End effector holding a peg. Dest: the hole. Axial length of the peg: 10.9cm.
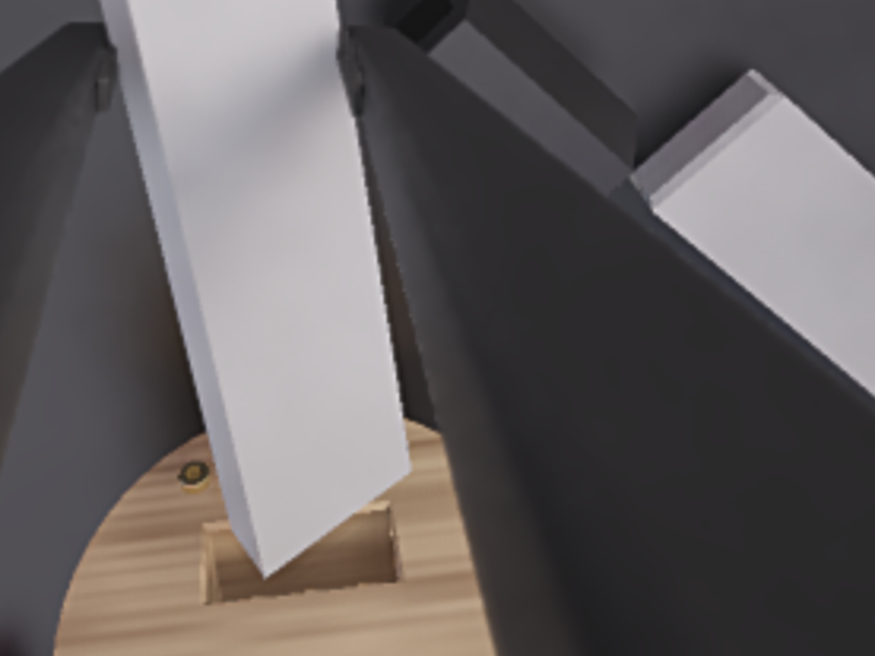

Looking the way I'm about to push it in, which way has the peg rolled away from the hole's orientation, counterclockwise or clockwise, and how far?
Counterclockwise, 30.8°.

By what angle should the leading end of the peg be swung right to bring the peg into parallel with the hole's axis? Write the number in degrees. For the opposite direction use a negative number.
-1.3

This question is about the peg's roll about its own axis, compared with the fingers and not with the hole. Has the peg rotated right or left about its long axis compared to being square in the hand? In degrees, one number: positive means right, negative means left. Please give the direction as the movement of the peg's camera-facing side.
30.9

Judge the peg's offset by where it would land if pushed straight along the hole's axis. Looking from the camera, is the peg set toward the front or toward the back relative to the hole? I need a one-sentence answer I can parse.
It is set toward the front.

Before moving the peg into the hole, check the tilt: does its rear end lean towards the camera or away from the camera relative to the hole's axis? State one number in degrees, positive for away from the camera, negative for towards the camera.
0.4
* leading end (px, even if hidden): (323, 506)
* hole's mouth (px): (298, 551)
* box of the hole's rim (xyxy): [204, 505, 398, 600]
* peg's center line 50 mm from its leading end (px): (266, 225)
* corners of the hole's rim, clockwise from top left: (206, 527), (386, 505), (398, 576), (204, 600)
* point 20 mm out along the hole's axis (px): (279, 452)
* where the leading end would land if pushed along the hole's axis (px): (332, 554)
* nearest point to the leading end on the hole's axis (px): (289, 503)
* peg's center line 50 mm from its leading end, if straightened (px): (275, 225)
